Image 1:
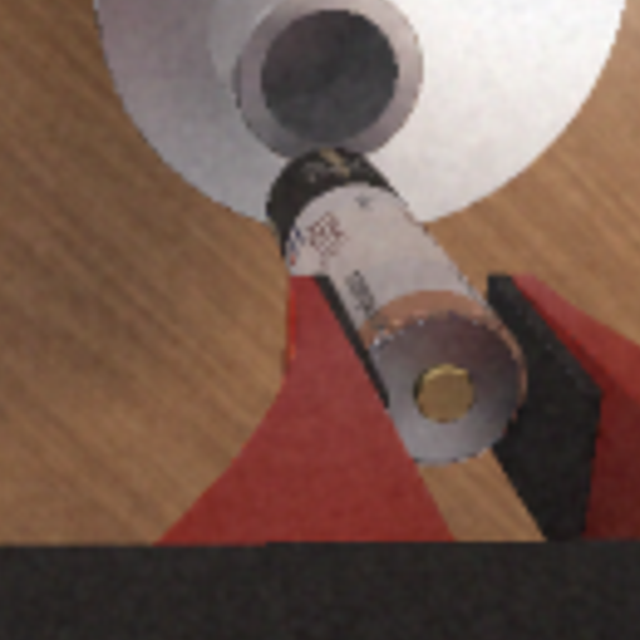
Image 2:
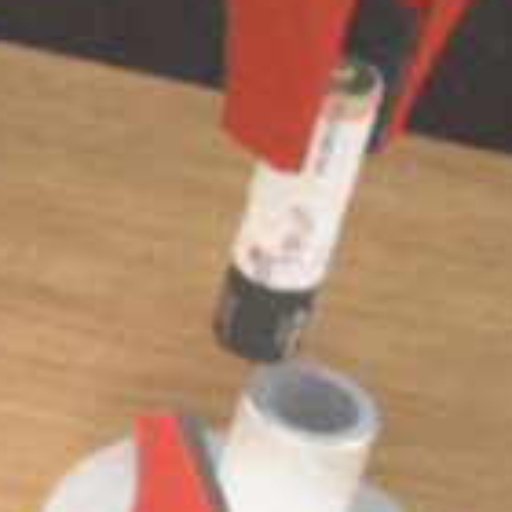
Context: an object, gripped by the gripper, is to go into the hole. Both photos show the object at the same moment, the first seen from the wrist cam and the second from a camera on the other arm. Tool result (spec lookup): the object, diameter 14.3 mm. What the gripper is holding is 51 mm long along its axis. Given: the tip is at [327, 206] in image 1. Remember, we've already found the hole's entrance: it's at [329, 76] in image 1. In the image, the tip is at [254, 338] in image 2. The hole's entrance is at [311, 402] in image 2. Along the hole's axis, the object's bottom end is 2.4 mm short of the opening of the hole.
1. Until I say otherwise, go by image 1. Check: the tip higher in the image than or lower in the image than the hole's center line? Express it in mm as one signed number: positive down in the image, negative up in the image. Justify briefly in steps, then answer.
Tip at [327, 206], hole at [329, 76]
Gap along the axis ≈ 2.4 mm
Pushed straight in, it lands at [323, 200]
Its miss has a component of 123.5 px down in the image
Scale that way ≈ 8.33 px/mm
Offset = 123.5 / 8.33 = 14.8 mm
=> 14.8
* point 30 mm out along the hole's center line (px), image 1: [389, 146]
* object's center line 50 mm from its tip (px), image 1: [441, 390]
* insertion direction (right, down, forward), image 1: [0.01, -0.31, 0.95]
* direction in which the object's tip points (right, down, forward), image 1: [0.01, -0.31, 0.95]
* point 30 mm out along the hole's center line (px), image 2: [362, 248]
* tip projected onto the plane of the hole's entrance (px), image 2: [251, 349]
